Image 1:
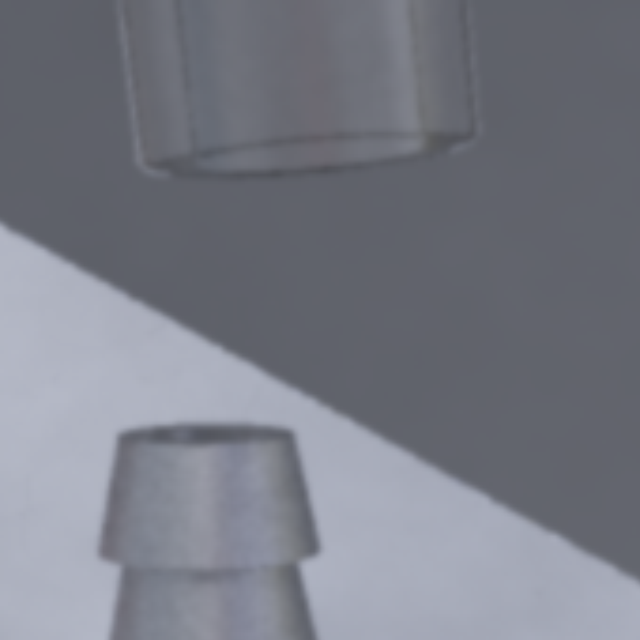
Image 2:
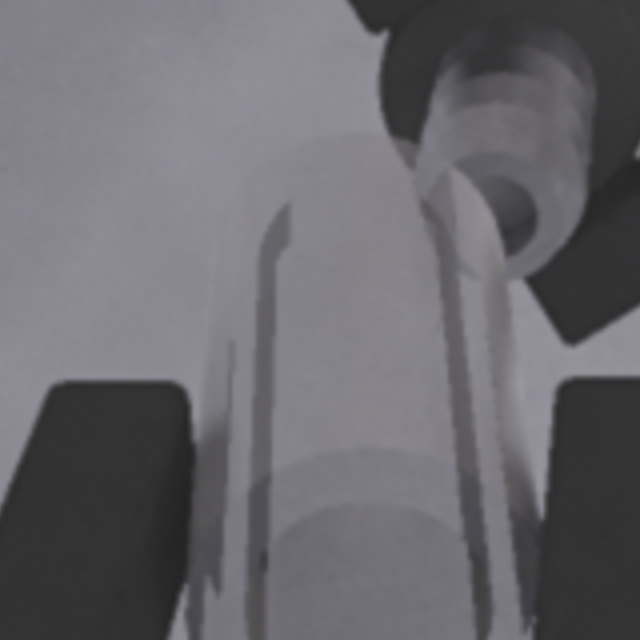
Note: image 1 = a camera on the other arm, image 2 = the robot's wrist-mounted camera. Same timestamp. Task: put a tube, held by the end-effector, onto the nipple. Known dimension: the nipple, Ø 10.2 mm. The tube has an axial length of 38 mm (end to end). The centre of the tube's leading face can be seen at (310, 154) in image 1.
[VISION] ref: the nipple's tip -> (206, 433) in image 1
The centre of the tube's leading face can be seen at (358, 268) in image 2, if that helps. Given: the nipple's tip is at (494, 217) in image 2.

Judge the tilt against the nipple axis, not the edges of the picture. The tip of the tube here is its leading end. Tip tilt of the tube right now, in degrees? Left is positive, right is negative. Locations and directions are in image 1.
-5°
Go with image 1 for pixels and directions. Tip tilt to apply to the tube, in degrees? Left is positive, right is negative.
+5°
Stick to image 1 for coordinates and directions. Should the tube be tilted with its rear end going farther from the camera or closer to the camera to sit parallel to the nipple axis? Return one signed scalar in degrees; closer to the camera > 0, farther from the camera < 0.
-4
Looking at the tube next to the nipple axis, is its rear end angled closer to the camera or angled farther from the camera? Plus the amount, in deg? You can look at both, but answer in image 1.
4° closer
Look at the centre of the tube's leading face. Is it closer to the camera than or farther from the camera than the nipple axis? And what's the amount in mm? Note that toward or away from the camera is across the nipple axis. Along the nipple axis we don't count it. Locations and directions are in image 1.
4 mm farther
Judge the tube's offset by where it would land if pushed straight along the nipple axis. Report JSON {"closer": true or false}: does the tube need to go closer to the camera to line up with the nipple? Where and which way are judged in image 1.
{"closer": true}
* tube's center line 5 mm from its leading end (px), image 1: (298, 40)
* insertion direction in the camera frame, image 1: [0.00, 0.96, 0.28]
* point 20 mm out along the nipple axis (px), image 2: (470, 354)
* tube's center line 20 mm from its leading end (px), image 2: (363, 431)
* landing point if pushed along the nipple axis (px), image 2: (379, 191)
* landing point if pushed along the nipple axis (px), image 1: (316, 420)
